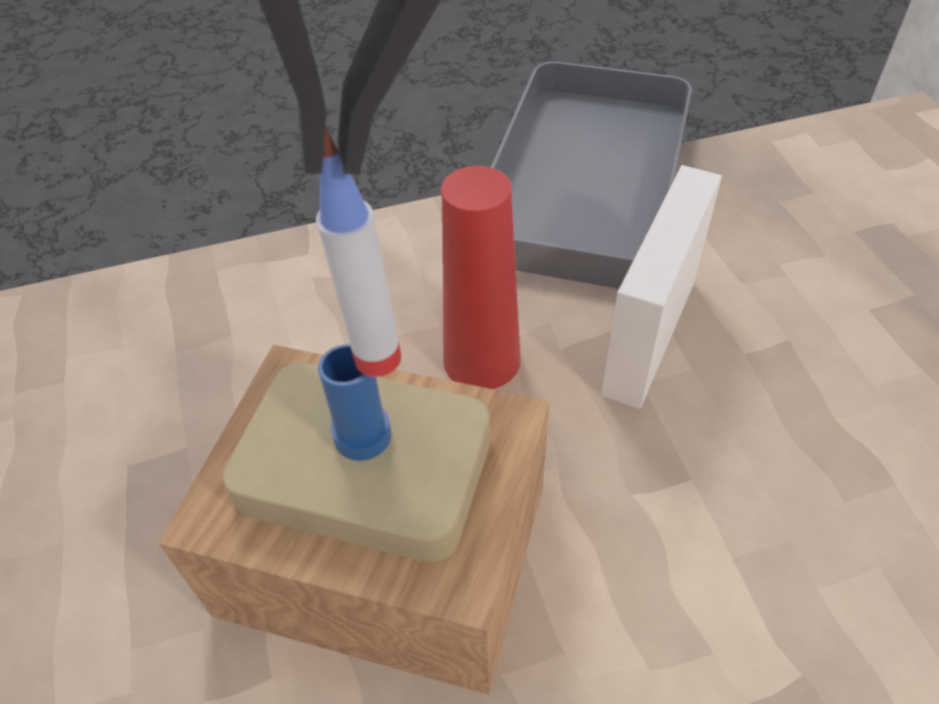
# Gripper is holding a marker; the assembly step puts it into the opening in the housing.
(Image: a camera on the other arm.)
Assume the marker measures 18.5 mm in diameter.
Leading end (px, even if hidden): (379, 359)
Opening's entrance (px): (345, 364)
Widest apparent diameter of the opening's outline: 47 px
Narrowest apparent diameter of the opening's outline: 35 px
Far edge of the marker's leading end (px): (375, 344)
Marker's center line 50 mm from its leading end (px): (358, 272)
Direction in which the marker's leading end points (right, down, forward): [0.05, 0.61, 0.79]
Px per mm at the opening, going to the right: 2.5
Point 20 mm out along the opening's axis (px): (337, 331)
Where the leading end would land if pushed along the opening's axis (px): (380, 367)

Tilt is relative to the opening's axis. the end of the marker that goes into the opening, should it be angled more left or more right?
left

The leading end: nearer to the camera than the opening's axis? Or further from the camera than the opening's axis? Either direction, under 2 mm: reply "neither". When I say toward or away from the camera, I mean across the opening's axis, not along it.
Nearer

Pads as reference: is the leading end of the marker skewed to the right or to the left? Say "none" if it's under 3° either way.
Right

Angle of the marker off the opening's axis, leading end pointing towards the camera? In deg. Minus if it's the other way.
-1.3
